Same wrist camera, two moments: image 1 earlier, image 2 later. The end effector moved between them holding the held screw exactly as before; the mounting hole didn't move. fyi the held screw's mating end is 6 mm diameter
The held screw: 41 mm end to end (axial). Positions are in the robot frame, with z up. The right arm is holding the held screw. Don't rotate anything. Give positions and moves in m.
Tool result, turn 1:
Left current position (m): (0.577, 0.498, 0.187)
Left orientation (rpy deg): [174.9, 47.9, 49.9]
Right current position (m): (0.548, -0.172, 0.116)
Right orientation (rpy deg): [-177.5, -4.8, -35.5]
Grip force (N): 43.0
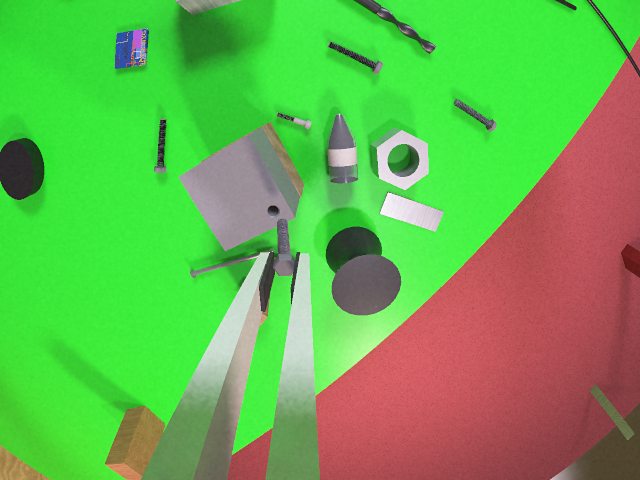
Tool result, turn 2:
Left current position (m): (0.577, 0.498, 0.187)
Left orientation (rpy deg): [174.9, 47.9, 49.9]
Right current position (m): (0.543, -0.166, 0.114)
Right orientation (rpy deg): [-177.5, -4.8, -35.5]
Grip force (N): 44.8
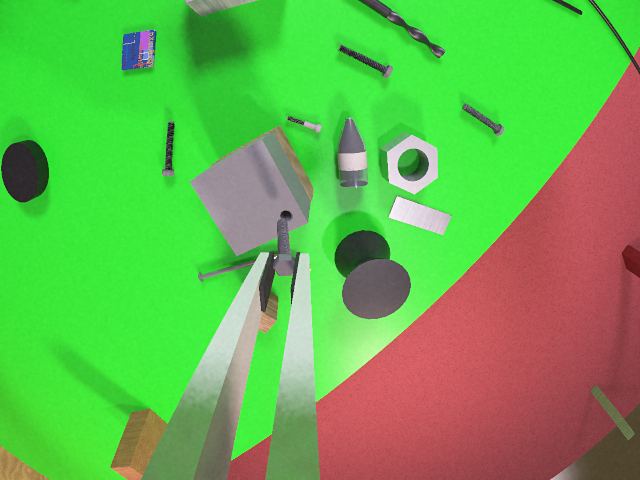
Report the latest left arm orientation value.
[174.9, 47.9, 49.9]
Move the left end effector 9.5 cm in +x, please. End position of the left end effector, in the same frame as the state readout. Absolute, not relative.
(0.672, 0.498, 0.187)
